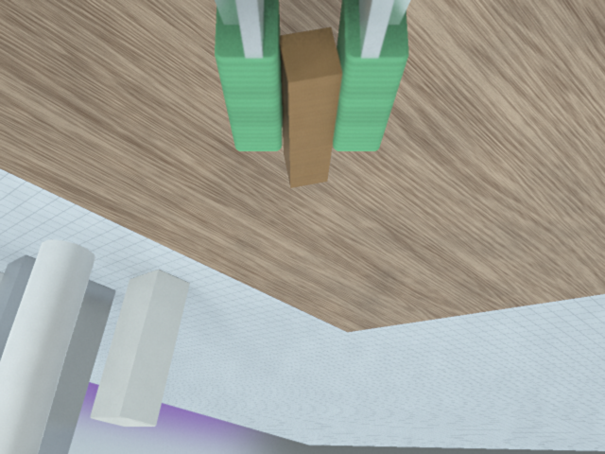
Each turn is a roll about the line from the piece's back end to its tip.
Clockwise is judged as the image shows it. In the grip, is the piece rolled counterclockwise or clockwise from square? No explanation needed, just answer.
Counterclockwise
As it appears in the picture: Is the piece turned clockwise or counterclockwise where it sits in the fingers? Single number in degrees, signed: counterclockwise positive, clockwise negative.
10.9
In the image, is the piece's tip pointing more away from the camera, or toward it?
Away
